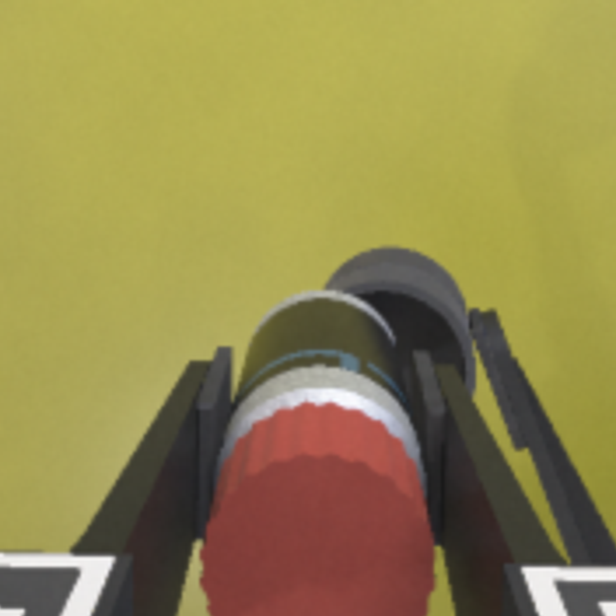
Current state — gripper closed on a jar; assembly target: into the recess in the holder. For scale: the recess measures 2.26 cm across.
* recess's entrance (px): (384, 371)
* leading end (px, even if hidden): (322, 360)
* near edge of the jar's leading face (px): (337, 302)
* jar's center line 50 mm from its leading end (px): (318, 542)
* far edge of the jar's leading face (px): (307, 418)
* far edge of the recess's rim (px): (364, 448)
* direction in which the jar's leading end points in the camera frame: [0.01, -0.05, 1.00]
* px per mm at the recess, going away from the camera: 7.1
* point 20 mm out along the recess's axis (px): (377, 422)
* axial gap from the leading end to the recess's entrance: 1.0 mm
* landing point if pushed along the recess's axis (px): (323, 358)
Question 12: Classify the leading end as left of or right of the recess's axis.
left
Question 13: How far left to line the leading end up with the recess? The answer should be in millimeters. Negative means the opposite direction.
-8.7
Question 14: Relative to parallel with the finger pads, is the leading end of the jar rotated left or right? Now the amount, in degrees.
0°
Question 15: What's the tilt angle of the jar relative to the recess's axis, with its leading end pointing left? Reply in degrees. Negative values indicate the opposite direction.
6
